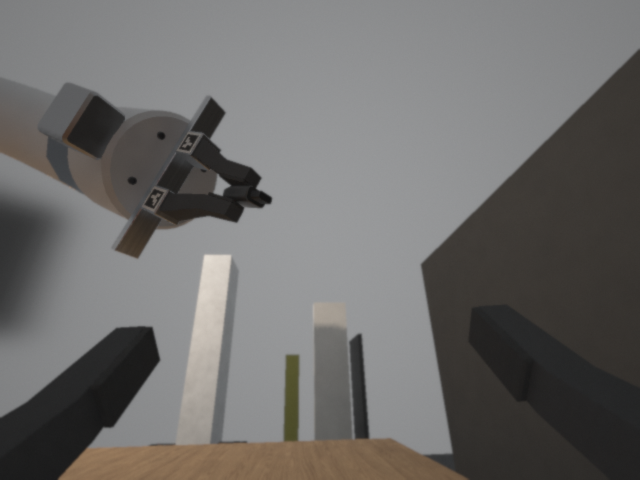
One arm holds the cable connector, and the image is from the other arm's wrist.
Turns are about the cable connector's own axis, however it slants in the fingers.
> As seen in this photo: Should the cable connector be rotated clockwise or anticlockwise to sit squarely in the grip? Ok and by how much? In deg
clockwise, 8°
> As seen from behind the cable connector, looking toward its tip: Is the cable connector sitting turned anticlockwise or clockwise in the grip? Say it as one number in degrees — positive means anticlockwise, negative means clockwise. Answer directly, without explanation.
-8
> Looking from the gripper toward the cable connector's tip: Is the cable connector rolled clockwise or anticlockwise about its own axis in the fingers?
clockwise
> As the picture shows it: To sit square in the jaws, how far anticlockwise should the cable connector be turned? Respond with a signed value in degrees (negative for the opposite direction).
-8
